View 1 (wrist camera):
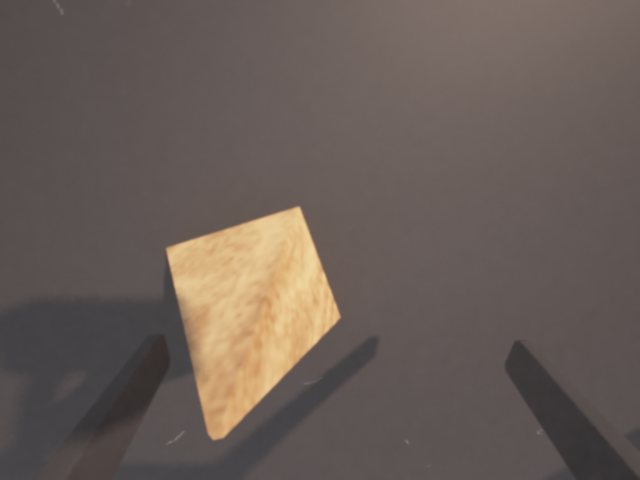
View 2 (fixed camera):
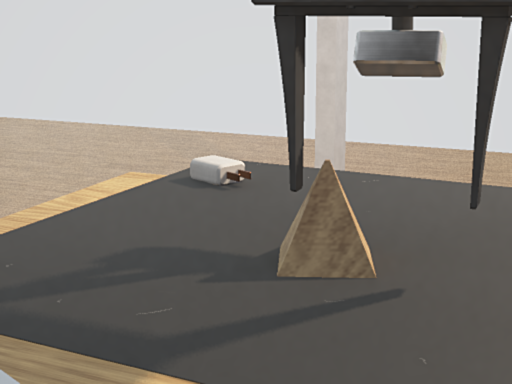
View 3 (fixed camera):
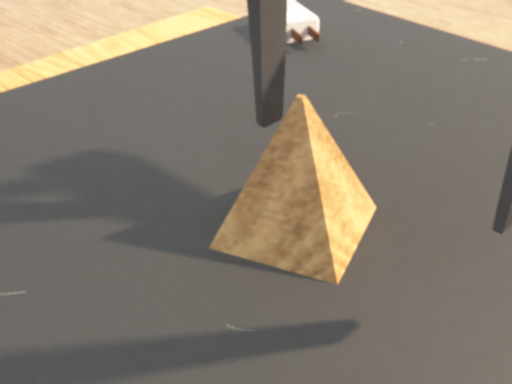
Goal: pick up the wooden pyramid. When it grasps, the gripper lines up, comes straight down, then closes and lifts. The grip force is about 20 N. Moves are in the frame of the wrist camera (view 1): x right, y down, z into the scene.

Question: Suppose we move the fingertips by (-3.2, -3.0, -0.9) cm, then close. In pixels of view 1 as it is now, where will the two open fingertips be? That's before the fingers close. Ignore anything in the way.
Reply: (31, 246) and (413, 256)

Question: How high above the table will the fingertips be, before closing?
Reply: 3.5 cm

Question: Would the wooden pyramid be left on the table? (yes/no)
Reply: yes

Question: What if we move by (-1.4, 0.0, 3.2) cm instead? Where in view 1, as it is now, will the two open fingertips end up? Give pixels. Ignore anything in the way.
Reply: (173, 318) and (425, 323)
